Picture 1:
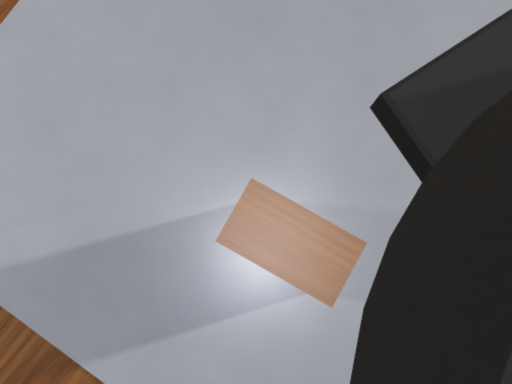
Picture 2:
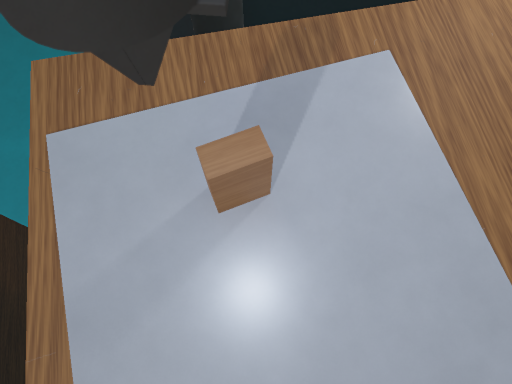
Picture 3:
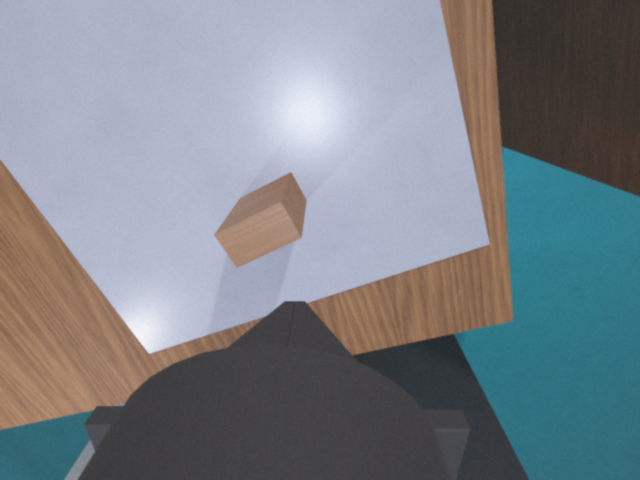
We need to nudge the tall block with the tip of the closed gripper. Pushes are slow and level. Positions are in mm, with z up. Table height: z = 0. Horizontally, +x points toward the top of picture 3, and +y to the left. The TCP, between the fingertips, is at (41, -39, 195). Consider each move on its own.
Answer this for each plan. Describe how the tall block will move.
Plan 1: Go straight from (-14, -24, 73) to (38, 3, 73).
It starts to tip over.
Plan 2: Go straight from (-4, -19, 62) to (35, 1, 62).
It starts to tip over.
